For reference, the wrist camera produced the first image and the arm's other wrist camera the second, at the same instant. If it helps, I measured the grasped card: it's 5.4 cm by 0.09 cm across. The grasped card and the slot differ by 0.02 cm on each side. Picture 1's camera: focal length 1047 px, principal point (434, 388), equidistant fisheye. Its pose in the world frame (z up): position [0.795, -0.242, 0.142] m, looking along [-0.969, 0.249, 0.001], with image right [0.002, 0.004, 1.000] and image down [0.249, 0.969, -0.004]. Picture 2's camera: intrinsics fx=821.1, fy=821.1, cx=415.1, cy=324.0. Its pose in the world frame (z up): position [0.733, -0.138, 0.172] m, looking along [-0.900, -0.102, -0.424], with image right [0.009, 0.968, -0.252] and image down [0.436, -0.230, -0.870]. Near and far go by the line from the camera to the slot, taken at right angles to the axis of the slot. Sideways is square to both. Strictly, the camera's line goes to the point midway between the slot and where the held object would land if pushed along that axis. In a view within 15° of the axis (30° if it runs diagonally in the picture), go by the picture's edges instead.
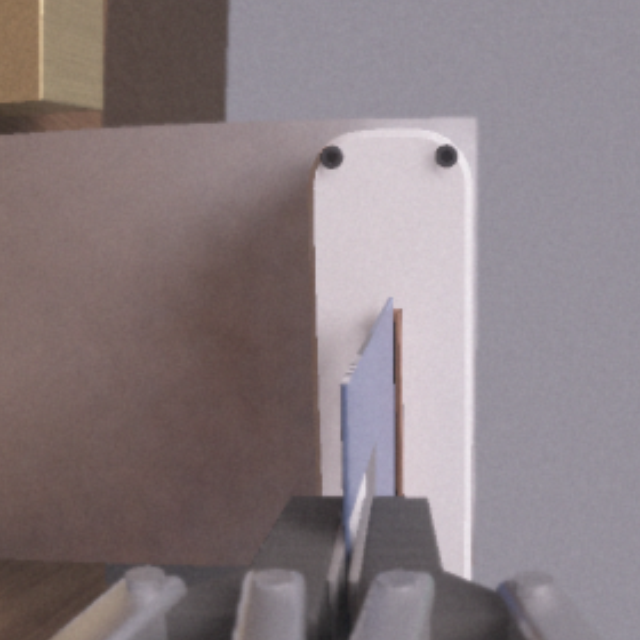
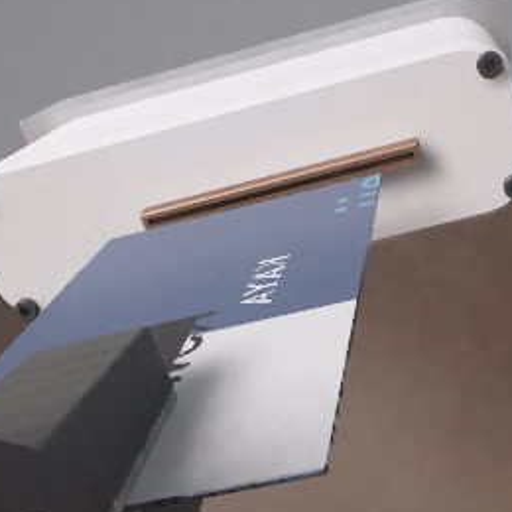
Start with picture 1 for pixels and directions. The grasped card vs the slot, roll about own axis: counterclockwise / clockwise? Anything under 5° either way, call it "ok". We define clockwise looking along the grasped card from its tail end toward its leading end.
ok
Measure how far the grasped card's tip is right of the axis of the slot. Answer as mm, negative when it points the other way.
-0.7
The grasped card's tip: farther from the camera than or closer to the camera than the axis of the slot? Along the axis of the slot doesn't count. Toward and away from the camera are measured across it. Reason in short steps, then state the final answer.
Picture 1: leading end at (391, 425), slot at (393, 441)
Picture 2: leading end at (242, 209), slot at (278, 189)
Let g be the gap along the axis, d the offset away from picture 1's camera, and s the offset to the right in picture 1
s ≈ -0.7 mm
In picture 1 it looks -3.2 mm out along the axis: 0.3 g + 0.95 d + 0.01 s = -3.2
In picture 2 it looks 6.4 mm out along the axis: 0.32 g - 0.55 d - 0.77 s = 6.4
Solving: g = 8.1 mm, d = -5.9 mm
Answer: Closer
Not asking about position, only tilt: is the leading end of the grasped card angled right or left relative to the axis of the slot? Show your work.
Leading end at (391, 425)
50 mm back along its center line: (371, 500)
If it were straight, that would be at (380, 512)
The difference has a component of 10.6 px left
At about 6.13 px/mm, that's 10.6 / 6.13 = 1.7 mm
Its tail end leans asin(1.7 / 50) = 2° that way, so its leading end points right
Answer: Right
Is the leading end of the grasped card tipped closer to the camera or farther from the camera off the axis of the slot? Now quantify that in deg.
2° farther
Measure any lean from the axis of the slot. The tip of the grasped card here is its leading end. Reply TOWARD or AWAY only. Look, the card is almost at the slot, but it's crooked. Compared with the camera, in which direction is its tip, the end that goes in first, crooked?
AWAY
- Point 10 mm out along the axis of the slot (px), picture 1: (391, 455)
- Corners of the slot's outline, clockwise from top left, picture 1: (388, 323), (394, 323), (398, 551), (392, 551)
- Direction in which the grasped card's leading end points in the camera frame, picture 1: [0.03, -0.21, 0.98]
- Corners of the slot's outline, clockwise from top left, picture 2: (151, 218), (407, 152), (409, 158), (154, 224)
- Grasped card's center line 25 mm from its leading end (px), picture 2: (209, 263)
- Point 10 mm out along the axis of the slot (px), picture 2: (270, 204)
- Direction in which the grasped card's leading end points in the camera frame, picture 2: [0.02, -0.47, 0.88]
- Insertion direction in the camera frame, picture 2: [-0.01, -0.44, 0.90]
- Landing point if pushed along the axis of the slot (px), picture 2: (249, 196)
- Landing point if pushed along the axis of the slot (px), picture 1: (393, 415)
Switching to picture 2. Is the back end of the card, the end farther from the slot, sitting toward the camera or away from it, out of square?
Away from it
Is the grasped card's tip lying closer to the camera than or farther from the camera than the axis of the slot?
Farther
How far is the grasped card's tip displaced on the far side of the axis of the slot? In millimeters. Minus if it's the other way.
+4.2
